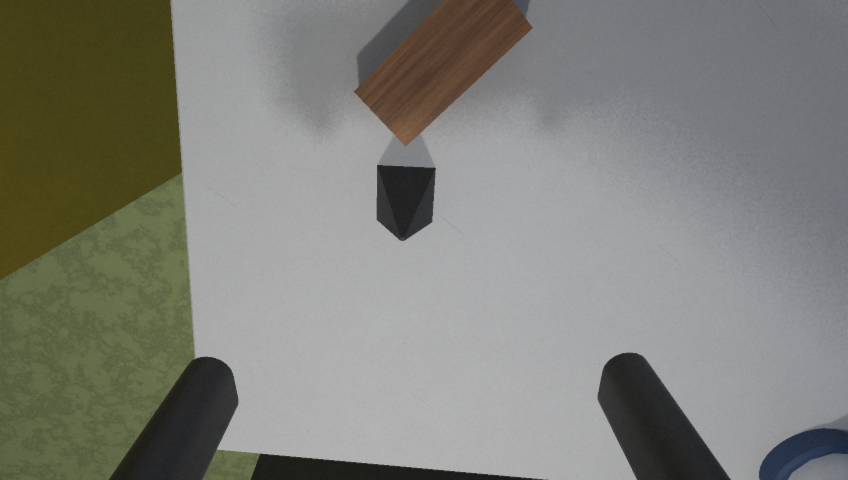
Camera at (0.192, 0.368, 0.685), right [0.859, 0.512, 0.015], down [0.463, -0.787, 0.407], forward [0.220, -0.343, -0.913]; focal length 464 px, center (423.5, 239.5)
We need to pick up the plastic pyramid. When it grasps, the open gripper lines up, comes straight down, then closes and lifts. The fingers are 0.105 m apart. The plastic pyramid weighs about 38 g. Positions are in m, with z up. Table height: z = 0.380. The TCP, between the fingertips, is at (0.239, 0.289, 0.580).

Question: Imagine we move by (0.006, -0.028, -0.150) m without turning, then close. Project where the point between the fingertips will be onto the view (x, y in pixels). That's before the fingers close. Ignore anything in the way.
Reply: (402, 249)

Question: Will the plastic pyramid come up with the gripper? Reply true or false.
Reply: false
